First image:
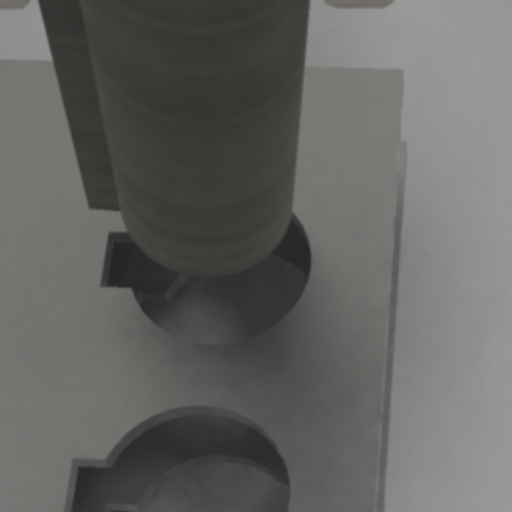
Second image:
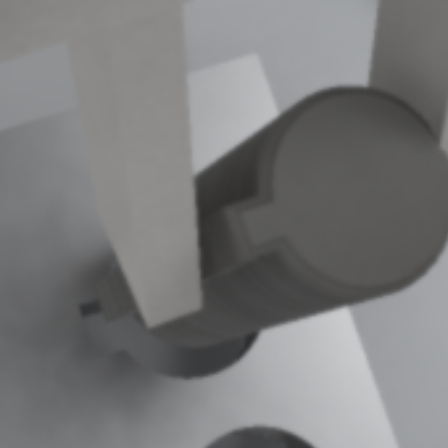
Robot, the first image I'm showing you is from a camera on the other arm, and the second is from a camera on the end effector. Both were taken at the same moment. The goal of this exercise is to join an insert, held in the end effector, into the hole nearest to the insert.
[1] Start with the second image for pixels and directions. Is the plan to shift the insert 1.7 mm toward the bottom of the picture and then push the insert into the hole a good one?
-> Not yet. Tilt the insert's tail end 11° left, pivoting on its tip. Then make that move, and push it straight in.
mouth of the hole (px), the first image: [220, 262]
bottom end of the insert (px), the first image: [207, 203]
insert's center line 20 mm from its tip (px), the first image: [201, 101]
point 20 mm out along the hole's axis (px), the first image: [187, 159]
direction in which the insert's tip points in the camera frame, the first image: [-0.13, 0.25, 0.96]
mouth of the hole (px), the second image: [187, 297]
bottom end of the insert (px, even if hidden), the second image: [189, 272]
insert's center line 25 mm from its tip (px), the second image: [253, 242]
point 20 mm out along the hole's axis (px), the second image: [203, 272]
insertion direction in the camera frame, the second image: [-0.14, 0.10, 0.98]
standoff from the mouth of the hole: 9.5 mm
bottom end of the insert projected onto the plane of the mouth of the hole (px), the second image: [182, 284]
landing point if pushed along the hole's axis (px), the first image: [221, 249]
